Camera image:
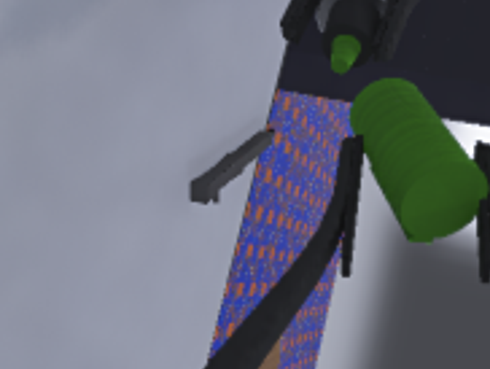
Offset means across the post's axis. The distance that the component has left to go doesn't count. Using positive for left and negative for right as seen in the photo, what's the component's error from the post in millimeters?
-14.2 mm
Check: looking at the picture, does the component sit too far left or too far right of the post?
Too far right
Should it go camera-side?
Yes.
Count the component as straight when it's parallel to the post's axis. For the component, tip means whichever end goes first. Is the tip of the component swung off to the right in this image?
No.
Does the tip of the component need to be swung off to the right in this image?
Yes.
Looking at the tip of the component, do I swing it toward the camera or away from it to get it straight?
Toward
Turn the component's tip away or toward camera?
toward
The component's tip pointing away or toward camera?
away
